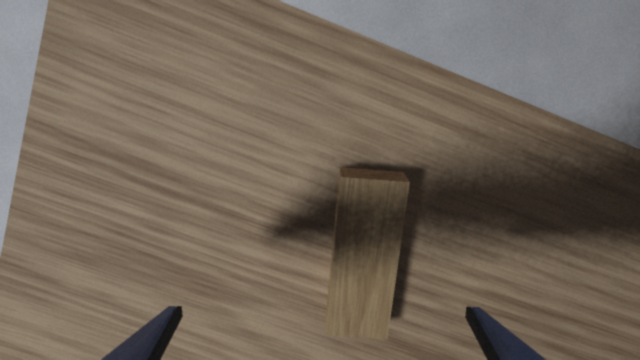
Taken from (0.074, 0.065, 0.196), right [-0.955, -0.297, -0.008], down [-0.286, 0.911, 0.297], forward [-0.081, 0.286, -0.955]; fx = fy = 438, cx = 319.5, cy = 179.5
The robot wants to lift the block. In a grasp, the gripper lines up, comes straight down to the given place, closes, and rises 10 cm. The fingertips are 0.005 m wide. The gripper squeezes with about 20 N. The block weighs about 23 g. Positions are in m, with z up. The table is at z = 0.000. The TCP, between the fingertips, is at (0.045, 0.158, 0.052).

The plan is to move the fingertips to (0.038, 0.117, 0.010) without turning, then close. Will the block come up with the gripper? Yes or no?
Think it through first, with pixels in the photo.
Open fingertips: (245, 184) and (485, 184)
Their height above the table: 0.010 m
Way in: clear.
The fingers overlap it by 0.006 m from their tips.
Width at the pads: 0.029 m
Once gripped, the pads press on it head-on.
Weight: about 23 g
Center of mass: (363, 255), 0.036 m horizontally from the middle of where it's gripped
The pads can hold that.
Answer: Yes
